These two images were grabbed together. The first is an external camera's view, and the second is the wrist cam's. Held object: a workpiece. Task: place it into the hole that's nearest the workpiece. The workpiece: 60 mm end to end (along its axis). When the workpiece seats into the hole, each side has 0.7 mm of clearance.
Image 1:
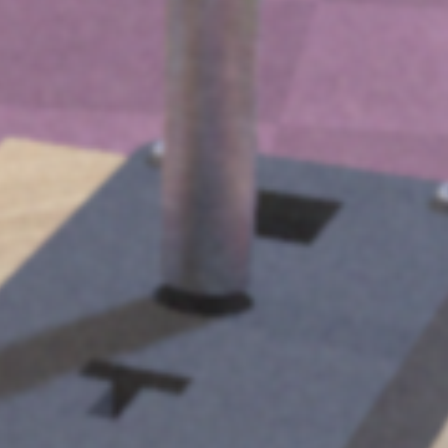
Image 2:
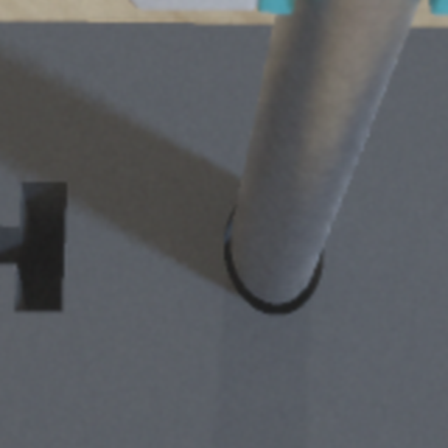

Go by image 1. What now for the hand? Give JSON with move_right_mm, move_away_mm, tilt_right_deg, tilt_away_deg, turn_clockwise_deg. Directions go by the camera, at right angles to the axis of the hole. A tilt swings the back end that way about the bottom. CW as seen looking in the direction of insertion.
{"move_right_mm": -0.3, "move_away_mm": 0.4, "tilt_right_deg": 0, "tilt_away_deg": 0, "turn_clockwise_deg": 0}
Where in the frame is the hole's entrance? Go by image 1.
(202, 298)
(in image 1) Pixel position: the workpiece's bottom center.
(206, 278)
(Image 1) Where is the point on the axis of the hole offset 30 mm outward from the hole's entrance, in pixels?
(211, 36)
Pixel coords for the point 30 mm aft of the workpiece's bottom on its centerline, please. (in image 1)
(213, 14)
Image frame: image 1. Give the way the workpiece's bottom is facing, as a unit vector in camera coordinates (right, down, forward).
[0.03, 0.84, 0.54]
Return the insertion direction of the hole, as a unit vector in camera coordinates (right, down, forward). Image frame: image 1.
[0.02, 0.84, 0.54]
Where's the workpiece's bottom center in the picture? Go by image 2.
(273, 243)
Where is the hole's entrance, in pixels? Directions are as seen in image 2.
(273, 248)
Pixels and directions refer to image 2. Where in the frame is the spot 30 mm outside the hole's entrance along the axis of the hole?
(318, 104)
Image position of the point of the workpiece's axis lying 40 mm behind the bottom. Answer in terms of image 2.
(340, 16)
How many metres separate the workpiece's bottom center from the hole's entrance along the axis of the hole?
0.0026 m
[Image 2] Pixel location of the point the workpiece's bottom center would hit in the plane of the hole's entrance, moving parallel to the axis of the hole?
(270, 253)
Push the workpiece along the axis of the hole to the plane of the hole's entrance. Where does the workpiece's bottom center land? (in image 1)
(205, 300)
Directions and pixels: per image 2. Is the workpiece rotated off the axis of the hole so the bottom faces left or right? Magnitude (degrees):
0°
